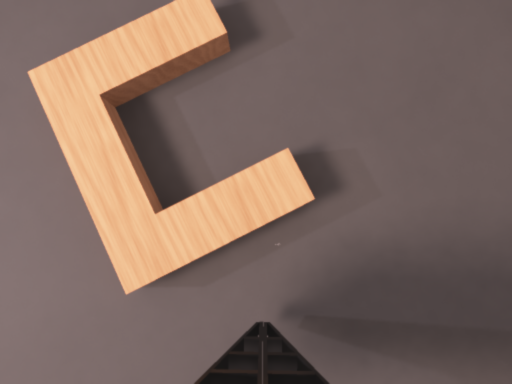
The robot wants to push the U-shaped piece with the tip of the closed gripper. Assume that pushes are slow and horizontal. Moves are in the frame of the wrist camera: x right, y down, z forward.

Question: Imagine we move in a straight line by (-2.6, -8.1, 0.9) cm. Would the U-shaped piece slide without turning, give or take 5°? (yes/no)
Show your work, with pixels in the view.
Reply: The push goes from (263, 327) to (214, 168).
In the view, it goes mostly up.
The center of mass is at (155, 146).
The push's line passes right of the center of mass.
Pushing up, right of the center of mass, turns it counterclockwise.
Answer: no
